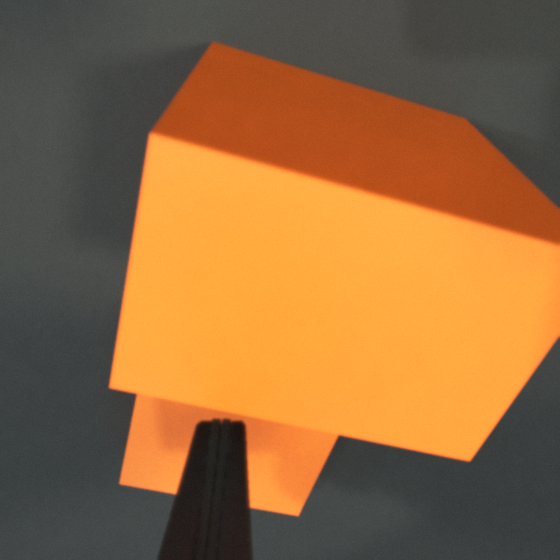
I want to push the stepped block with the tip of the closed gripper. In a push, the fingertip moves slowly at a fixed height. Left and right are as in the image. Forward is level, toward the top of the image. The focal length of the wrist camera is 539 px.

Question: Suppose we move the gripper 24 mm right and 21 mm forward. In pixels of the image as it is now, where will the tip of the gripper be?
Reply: (356, 347)

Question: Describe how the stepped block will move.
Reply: It slides along with almost no turn.

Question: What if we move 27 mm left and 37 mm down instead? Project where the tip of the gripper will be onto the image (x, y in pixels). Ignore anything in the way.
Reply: (128, 315)

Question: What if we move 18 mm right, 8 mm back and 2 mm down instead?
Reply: (314, 452)

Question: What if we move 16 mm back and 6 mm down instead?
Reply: (229, 464)
